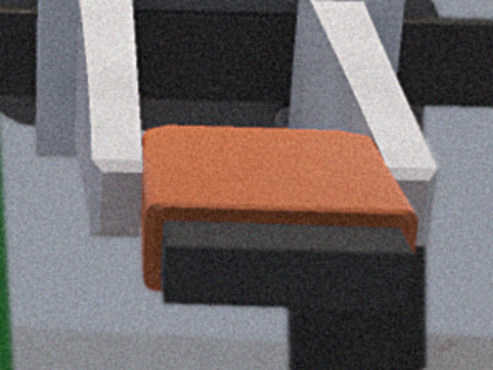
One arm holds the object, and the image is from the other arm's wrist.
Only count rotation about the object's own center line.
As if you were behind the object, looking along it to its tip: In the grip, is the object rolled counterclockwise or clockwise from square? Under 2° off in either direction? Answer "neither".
neither

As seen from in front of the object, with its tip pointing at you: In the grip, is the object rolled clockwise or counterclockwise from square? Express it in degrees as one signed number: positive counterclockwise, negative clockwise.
0

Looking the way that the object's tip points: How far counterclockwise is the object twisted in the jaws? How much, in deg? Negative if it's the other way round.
0
